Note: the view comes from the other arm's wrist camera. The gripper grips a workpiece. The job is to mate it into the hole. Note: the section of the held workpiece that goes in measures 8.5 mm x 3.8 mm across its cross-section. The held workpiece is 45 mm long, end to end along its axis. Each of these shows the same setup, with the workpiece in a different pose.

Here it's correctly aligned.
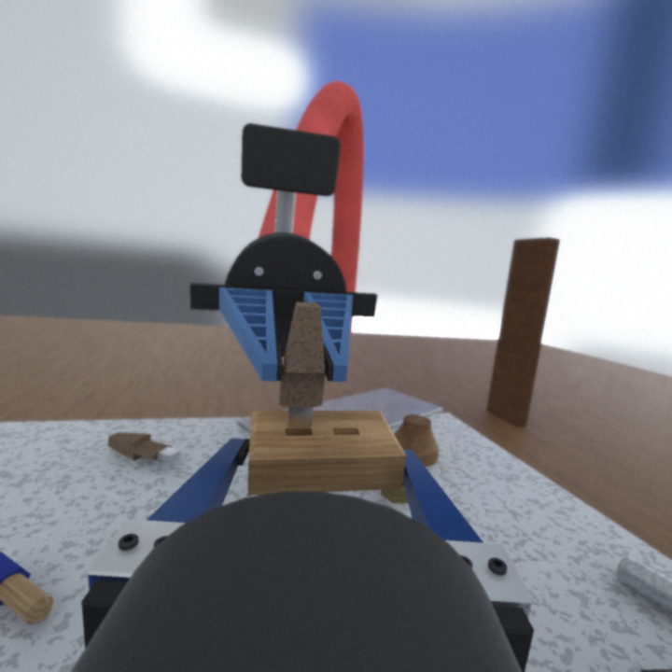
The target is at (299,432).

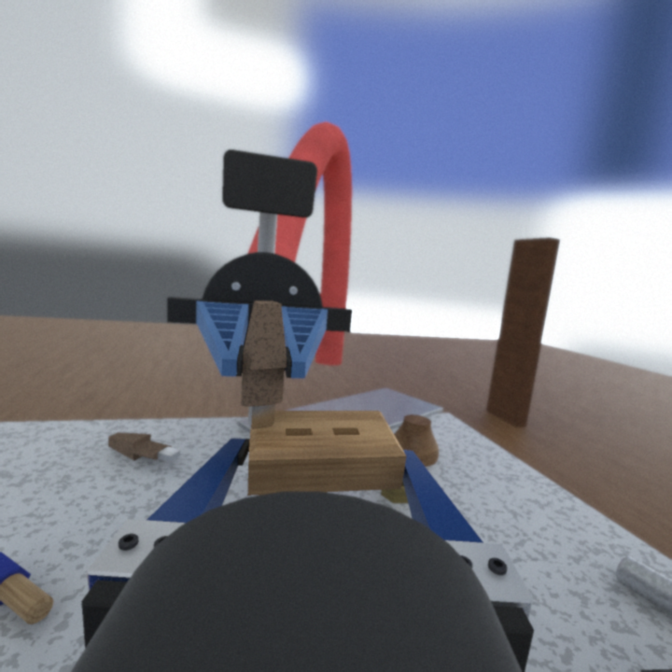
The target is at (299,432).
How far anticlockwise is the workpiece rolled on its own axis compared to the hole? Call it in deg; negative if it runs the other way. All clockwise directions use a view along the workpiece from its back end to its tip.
18.6
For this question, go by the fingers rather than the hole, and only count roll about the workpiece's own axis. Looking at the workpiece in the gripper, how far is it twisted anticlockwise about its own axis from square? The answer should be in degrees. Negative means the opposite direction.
18.6
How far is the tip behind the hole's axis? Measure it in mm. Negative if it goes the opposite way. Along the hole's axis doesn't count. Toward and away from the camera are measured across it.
2
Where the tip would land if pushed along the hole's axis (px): (260,428)
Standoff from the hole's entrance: 1 mm

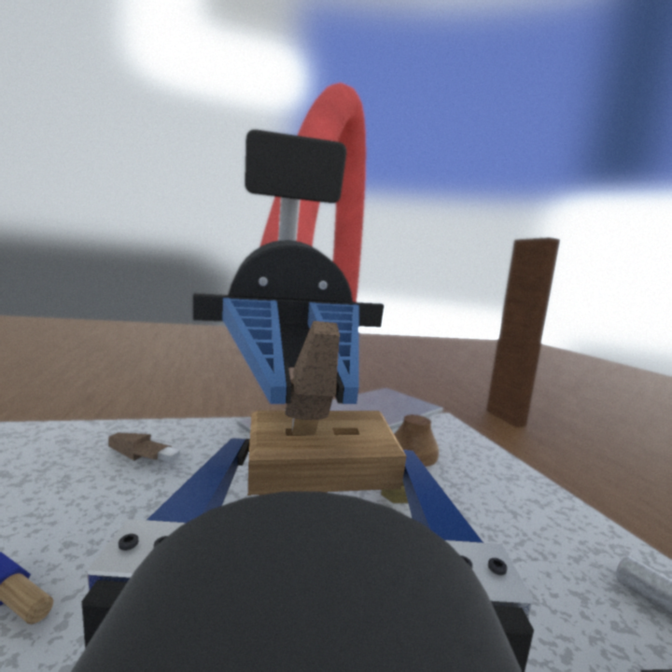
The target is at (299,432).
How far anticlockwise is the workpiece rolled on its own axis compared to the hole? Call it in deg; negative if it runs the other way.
0.0
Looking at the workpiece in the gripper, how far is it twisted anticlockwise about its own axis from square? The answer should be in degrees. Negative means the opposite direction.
-0.5
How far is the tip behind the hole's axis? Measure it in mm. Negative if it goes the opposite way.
-1
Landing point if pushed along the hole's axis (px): (302,433)
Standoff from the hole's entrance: 1 mm

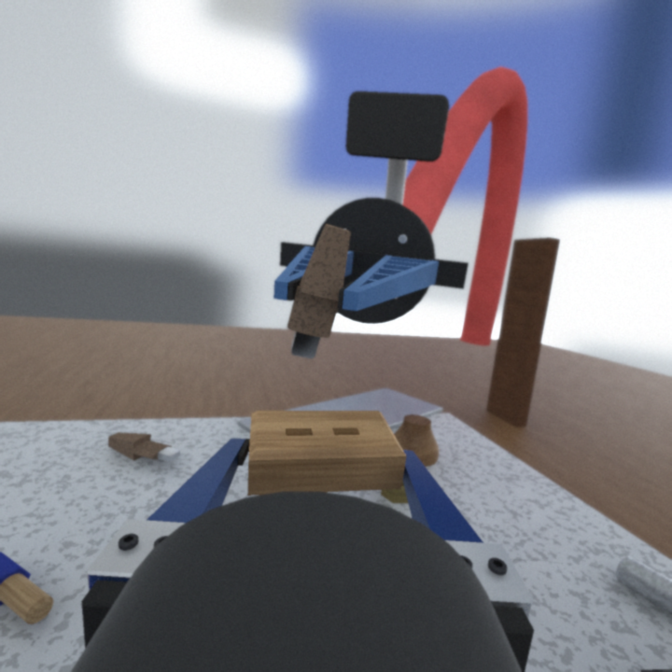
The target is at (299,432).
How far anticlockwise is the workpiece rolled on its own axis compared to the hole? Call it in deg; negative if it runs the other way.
-1.7
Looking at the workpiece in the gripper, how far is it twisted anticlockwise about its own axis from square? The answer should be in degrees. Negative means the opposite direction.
22.2
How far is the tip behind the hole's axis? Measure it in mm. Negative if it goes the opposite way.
4
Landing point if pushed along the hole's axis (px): (297,425)
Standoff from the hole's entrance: 28 mm
